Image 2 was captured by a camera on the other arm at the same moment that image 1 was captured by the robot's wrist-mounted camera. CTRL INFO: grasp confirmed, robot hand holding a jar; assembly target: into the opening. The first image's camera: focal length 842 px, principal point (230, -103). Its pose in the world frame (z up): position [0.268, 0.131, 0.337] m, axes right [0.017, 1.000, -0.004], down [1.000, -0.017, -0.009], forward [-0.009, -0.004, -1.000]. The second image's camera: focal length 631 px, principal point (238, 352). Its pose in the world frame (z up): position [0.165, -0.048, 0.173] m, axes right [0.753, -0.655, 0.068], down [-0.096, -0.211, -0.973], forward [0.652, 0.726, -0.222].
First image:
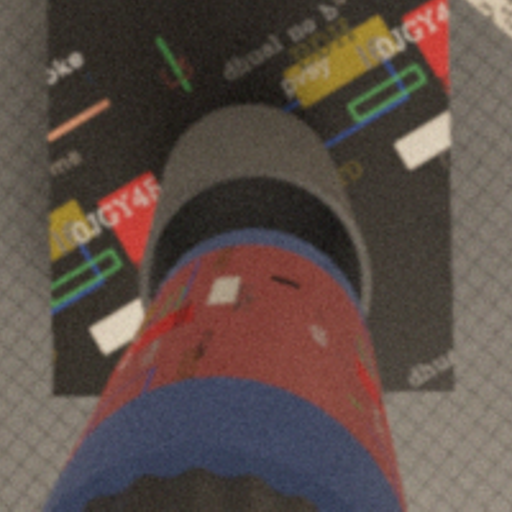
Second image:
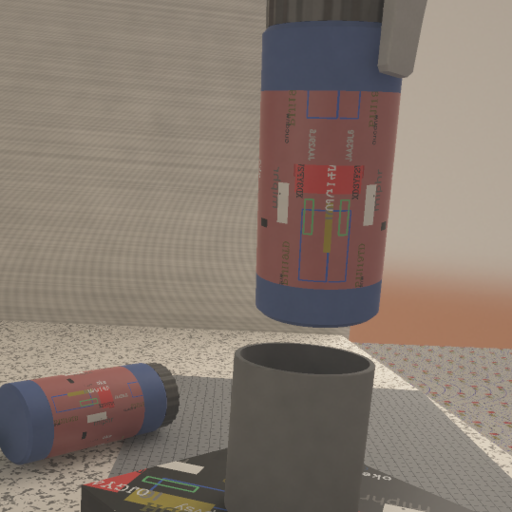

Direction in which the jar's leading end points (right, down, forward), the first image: [0.08, 0.14, 0.99]
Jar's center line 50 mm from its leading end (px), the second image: (323, 193)
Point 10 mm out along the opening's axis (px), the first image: (256, 301)
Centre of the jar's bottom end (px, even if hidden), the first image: (257, 343)
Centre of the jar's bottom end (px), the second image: (316, 309)
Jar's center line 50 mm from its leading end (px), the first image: (243, 446)
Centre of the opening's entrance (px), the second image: (304, 357)
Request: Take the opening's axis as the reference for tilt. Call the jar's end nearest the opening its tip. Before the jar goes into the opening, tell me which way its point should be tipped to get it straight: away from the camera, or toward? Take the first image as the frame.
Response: Toward
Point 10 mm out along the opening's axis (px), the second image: (306, 335)
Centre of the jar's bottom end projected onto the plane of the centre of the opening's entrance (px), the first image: (255, 301)
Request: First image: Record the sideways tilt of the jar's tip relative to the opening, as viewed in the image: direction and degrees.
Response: Right, 4.1°
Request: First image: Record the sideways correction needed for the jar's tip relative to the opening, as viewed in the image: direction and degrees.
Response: Left, 4.1°
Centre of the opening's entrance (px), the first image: (255, 283)
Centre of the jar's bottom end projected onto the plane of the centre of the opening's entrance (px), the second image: (311, 356)
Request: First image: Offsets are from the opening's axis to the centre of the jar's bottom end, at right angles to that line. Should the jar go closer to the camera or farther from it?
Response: Closer
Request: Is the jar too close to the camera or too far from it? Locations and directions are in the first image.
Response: Too far
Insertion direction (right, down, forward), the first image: [0.00, 0.01, 1.00]
